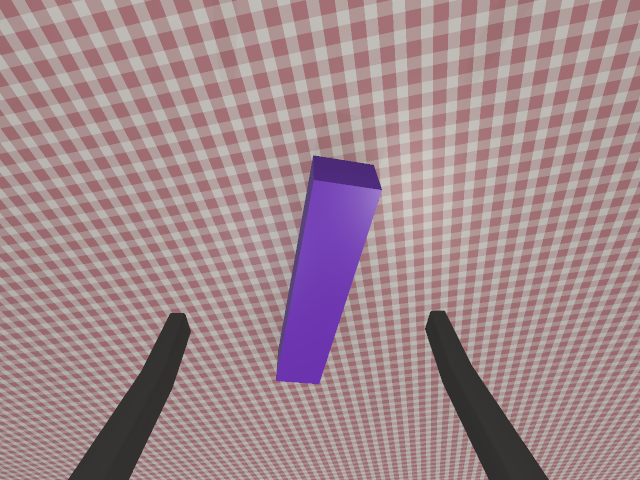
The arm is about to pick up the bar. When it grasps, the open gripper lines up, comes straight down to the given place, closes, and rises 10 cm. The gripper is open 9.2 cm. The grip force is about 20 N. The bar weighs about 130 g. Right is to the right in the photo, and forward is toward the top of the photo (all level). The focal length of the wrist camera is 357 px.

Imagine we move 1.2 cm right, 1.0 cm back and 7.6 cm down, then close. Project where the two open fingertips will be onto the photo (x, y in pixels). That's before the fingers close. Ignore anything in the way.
(248, 227) and (409, 227)

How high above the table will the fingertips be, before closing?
0.7 cm

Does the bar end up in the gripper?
Yes
